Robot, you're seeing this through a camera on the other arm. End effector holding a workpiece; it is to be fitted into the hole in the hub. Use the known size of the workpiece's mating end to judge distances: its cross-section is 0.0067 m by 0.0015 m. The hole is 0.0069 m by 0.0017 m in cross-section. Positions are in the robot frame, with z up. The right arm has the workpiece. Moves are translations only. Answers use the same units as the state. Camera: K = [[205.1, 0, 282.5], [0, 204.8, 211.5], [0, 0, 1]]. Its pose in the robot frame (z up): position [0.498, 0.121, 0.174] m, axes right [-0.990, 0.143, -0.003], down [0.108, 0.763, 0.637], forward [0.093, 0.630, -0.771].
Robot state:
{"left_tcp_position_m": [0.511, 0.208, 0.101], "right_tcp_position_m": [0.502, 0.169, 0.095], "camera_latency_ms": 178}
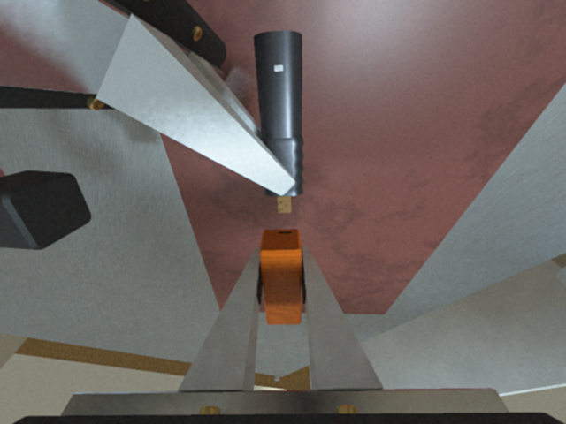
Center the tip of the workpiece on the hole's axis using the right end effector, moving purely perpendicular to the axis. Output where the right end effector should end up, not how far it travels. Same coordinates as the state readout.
[0.502, 0.169, 0.095]
